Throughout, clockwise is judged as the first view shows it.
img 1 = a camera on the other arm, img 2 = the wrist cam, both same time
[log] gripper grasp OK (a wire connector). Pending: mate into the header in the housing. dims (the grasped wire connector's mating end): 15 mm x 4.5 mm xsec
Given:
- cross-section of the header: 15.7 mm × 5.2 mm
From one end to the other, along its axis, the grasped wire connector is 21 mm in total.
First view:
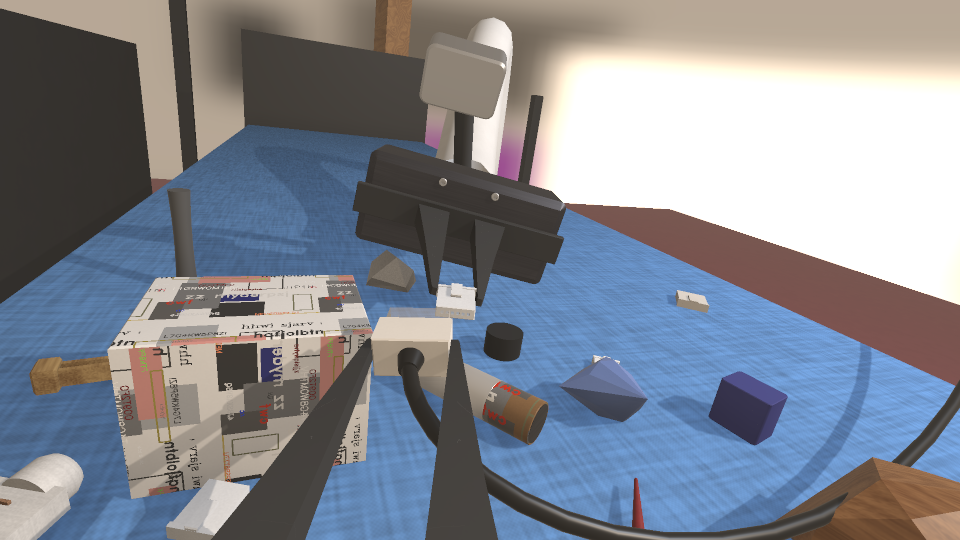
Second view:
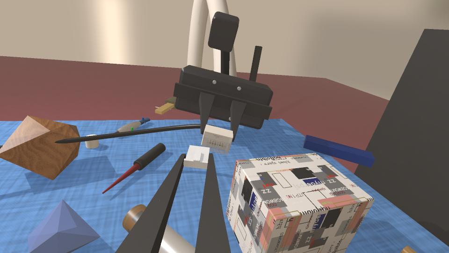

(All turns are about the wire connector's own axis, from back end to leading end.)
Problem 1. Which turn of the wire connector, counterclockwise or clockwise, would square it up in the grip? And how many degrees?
9 degrees clockwise
